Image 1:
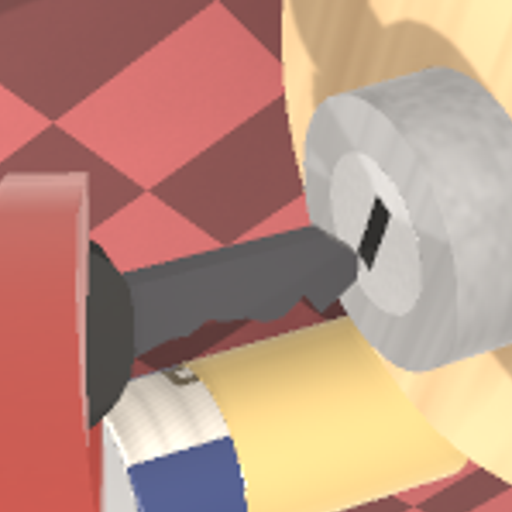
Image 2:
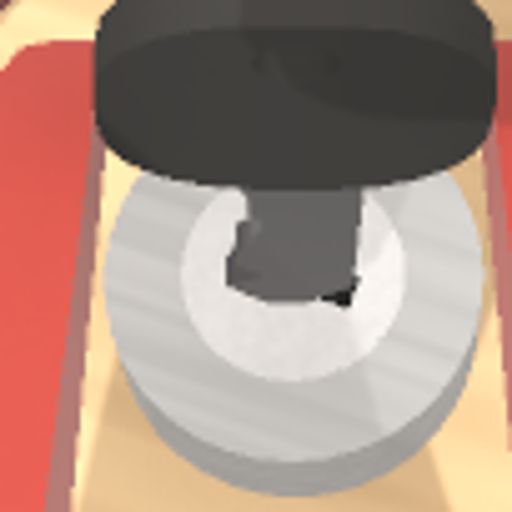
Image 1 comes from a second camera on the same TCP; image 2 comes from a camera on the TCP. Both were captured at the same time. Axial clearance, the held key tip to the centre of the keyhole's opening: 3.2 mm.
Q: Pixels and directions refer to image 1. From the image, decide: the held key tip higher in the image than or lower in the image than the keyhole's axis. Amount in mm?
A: lower, 2 mm
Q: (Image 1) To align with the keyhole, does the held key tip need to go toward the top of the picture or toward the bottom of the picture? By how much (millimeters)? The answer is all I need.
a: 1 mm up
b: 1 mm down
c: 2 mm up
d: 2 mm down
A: c
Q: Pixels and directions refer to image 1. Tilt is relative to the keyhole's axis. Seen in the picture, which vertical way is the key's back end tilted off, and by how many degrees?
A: Up, 2°
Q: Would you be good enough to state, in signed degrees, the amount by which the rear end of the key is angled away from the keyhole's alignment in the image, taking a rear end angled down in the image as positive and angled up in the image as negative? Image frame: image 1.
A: -2°
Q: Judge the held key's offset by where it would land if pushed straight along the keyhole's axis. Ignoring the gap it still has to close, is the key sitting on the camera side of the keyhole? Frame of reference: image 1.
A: Yes
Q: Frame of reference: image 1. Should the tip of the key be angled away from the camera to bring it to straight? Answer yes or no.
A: no
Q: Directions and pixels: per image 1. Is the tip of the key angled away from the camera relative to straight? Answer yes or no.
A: yes
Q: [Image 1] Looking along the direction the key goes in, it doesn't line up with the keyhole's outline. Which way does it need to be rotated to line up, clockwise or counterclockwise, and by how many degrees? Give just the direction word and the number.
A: clockwise 21
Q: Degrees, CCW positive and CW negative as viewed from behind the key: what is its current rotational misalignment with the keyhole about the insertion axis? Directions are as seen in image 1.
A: 21°
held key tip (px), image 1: (352, 261)
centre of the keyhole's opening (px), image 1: (374, 233)
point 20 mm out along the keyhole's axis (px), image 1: (143, 304)
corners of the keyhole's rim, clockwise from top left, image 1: (377, 193), (391, 214), (370, 272), (357, 251)
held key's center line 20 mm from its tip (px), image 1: (115, 323)
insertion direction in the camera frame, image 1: [0.95, -0.27, 0.18]
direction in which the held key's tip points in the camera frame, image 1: [0.95, -0.22, 0.20]
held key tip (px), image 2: (286, 288)
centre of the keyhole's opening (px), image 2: (293, 271)
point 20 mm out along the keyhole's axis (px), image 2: (279, 143)
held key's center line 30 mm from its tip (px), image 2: (295, 73)
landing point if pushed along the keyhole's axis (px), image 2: (288, 305)
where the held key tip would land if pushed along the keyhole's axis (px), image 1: (388, 250)
